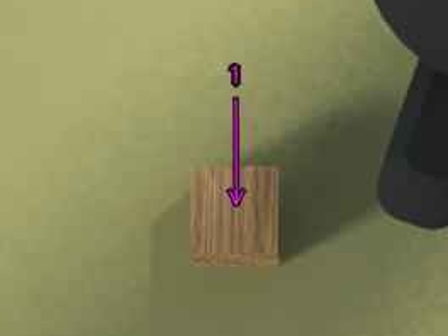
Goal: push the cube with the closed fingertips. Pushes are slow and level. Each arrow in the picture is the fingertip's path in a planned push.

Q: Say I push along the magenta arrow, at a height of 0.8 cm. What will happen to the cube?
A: It slides along with almost no turn.
